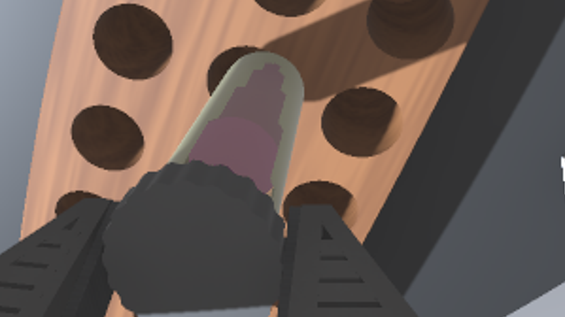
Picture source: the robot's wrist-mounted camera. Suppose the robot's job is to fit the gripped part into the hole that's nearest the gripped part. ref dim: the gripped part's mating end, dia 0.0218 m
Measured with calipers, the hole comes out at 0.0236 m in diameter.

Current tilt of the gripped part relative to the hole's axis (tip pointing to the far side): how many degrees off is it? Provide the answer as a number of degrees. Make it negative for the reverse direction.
13

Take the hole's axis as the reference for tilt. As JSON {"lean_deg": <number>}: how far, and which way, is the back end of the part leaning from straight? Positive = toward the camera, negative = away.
{"lean_deg": 13}

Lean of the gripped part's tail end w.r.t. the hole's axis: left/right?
Left

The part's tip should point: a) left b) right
a

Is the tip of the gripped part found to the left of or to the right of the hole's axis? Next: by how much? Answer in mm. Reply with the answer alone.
Right, 5 mm

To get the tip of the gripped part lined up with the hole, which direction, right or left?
Left

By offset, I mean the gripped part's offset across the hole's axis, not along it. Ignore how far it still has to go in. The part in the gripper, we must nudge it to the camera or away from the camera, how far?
Away from the camera, 3 mm.

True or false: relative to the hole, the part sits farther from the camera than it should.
False
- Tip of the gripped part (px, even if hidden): (264, 90)
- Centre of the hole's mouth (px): (247, 83)
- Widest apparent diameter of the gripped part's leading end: 73 px
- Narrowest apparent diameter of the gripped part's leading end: 69 px
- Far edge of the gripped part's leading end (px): (255, 123)
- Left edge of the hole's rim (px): (207, 73)
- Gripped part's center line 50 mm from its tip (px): (236, 155)
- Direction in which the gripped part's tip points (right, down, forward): [0.00, -0.20, 0.98]
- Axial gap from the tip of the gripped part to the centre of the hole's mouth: 7 mm
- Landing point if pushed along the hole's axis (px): (266, 77)
